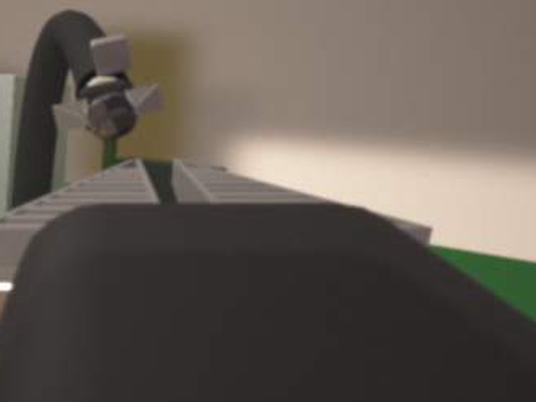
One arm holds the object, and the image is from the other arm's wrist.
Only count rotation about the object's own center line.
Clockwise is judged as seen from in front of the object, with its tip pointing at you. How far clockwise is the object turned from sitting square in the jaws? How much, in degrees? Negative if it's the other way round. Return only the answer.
-14
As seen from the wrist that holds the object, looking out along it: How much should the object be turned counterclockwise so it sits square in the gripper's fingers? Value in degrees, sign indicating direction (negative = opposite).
14
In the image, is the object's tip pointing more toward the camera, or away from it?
toward
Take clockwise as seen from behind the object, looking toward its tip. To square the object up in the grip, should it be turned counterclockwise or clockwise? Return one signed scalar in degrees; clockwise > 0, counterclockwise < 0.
-14
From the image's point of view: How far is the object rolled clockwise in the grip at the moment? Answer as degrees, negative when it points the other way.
-14
